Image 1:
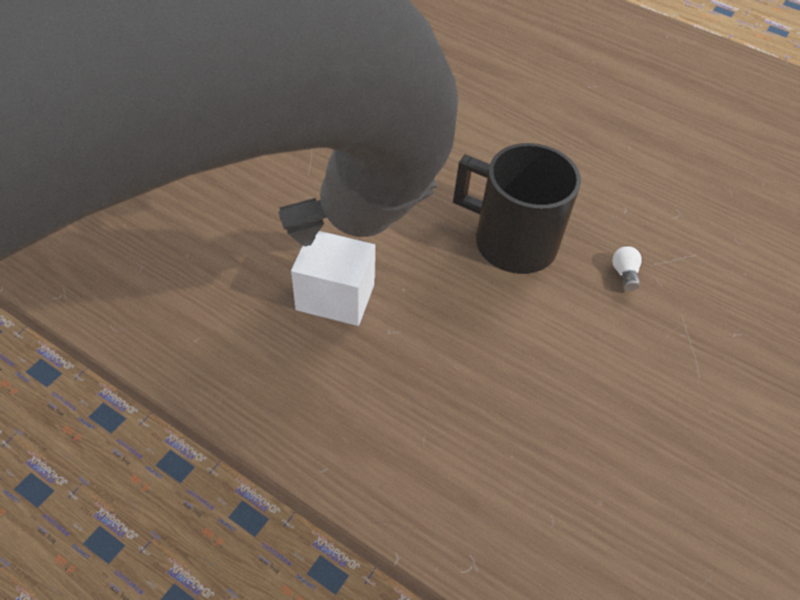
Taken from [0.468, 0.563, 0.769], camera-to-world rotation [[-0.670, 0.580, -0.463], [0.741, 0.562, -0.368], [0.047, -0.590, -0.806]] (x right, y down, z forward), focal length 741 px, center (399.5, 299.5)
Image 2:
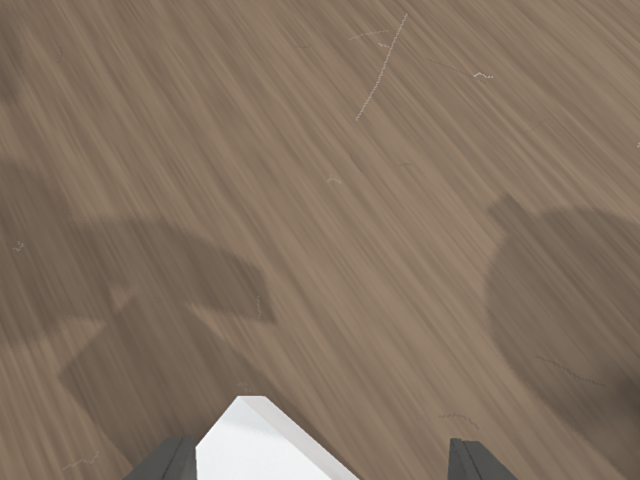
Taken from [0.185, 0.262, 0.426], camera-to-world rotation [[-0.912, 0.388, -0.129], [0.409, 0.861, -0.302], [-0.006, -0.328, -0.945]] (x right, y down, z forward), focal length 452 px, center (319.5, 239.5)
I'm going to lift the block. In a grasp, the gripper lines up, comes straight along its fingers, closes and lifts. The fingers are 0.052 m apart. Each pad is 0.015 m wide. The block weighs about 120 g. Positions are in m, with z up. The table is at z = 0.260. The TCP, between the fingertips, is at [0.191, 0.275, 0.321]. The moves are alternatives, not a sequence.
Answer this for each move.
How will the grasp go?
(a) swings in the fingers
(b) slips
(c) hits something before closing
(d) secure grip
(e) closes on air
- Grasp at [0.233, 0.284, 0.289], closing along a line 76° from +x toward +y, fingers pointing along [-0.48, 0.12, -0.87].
b
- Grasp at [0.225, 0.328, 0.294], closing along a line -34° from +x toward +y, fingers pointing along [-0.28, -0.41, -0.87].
e
